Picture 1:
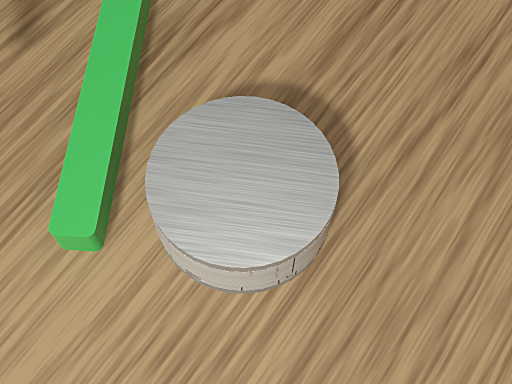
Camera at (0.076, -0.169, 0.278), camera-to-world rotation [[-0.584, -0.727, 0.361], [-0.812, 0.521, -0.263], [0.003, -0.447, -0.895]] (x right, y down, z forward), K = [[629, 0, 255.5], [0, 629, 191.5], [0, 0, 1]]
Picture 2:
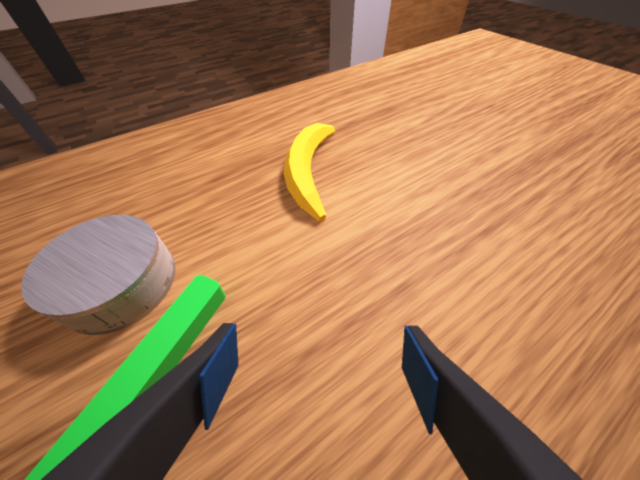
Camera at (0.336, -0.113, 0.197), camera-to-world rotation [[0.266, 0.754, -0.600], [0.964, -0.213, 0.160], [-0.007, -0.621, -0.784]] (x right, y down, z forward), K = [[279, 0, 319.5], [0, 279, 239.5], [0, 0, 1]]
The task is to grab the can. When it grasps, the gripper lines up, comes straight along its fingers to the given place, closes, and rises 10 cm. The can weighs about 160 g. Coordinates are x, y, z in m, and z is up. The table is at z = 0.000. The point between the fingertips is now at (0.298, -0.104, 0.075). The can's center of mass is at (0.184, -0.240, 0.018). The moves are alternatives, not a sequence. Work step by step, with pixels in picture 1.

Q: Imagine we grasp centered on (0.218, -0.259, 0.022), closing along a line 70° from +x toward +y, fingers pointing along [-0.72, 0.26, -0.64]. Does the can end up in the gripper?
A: Open fingertips: (162, 134) and (304, 100)
Their height above the table: 0.022 m
Way in: clear.
The fingers overlap it by 0.011 m from their tips.
They only catch its edge, so the first finger pushes it aside.
Answer: No.

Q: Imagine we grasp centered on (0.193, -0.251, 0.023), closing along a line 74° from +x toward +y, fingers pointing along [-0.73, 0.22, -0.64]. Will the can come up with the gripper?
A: Open fingertips: (176, 185) and (321, 141)
Their height above the table: 0.023 m
Way in: a finger hits the can at (160, 136).
Answer: No
